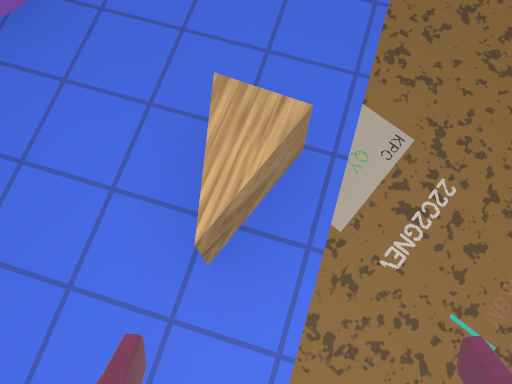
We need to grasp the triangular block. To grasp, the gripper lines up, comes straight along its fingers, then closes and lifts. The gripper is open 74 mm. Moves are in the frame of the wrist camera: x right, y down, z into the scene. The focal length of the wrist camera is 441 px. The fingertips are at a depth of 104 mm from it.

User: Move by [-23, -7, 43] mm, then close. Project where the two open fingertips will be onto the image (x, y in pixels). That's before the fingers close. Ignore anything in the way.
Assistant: [107, 283] and [329, 284]

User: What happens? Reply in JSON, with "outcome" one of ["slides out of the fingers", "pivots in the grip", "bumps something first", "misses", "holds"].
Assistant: {"outcome": "misses"}

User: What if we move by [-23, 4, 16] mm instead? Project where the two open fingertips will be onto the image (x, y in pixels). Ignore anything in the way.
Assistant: [75, 345] and [347, 347]

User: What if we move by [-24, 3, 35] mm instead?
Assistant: [97, 319] and [331, 321]
